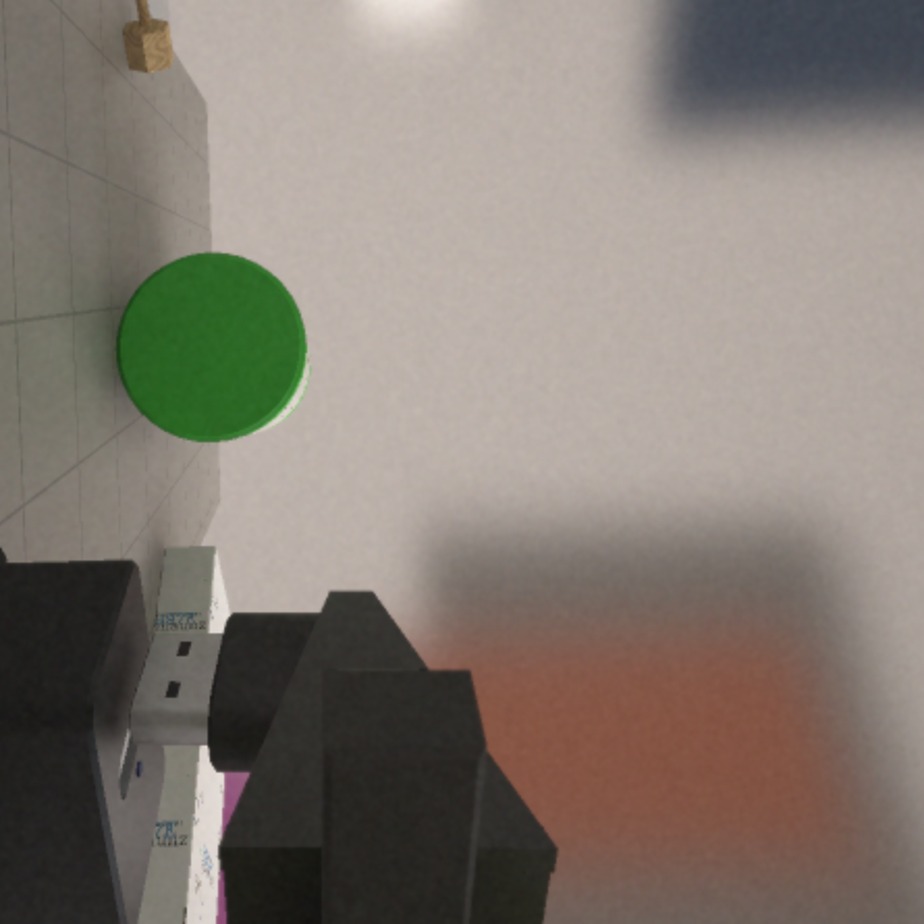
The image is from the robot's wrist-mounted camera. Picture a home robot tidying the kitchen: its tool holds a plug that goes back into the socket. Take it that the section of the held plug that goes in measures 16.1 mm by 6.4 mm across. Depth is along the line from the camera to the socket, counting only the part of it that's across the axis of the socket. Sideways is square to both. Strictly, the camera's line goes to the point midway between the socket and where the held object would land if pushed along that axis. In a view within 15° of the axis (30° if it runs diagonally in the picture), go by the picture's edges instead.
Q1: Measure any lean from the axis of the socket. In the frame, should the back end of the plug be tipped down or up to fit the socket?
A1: up
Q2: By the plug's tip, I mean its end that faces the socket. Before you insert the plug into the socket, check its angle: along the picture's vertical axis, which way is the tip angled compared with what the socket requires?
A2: Up
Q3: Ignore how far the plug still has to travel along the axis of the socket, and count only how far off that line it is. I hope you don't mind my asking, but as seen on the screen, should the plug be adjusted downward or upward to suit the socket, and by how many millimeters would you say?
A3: Downward, 6.5 mm
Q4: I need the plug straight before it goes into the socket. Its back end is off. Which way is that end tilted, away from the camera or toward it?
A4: Toward the camera.
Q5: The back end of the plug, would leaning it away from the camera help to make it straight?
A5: Yes
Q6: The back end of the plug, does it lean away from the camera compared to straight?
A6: No
